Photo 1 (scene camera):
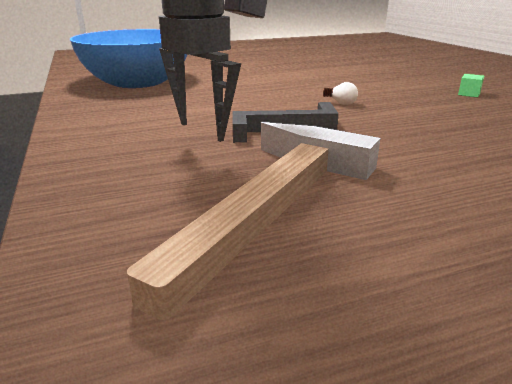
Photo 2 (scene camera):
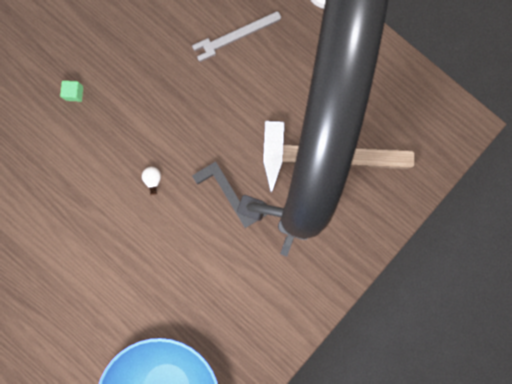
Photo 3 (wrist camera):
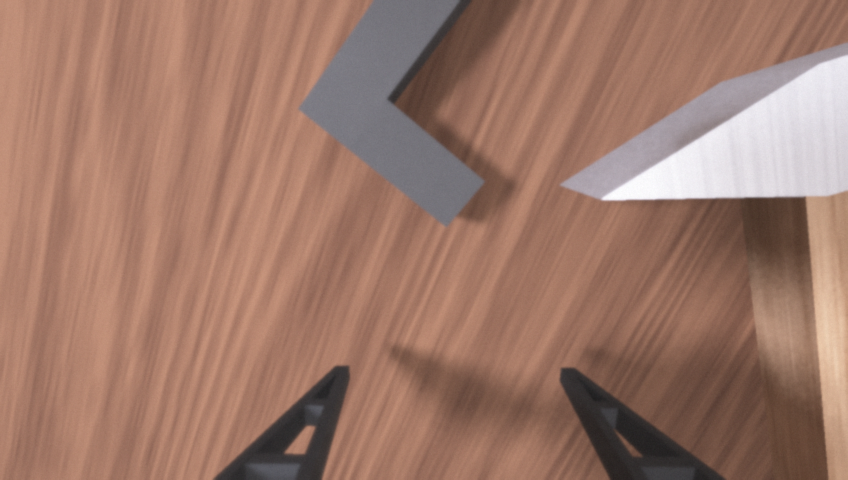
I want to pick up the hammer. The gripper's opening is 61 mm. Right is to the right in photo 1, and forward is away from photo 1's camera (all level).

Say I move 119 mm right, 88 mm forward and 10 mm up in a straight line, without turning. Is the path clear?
No.
